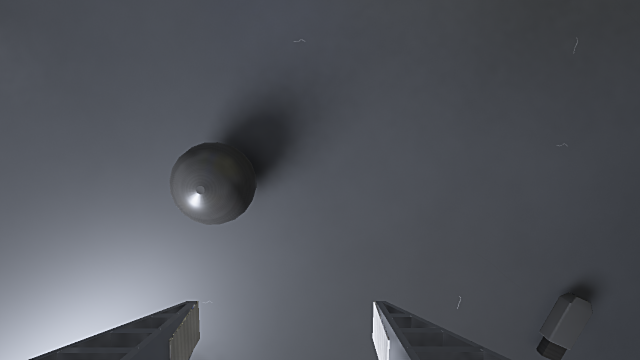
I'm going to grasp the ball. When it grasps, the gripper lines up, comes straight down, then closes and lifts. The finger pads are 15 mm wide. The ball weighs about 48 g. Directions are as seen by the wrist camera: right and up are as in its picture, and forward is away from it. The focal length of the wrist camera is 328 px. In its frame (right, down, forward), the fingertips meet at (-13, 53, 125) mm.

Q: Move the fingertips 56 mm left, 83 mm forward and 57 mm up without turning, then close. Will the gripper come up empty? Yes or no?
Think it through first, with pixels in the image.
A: Open fingertips: (157, 173) and (262, 174)
Their height above the table: 32 mm
Way in: clear.
The fingers overlap it by 22 mm from their tips.
Width at the pads: 51 mm
Once gripped, the pads press on it about 10° from head-on.
Weight: about 48 g
Center of mass: (214, 183), 7 mm horizontally from the middle of where it's gripped
The pads can hold that.
Answer: No

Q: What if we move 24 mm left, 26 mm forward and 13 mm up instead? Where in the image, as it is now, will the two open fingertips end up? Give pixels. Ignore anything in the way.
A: (168, 266) and (312, 266)

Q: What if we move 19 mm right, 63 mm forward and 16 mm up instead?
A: (273, 245) and (388, 245)

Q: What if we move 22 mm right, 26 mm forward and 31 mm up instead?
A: (269, 227) and (412, 228)

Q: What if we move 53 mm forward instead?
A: (235, 278) and (357, 278)
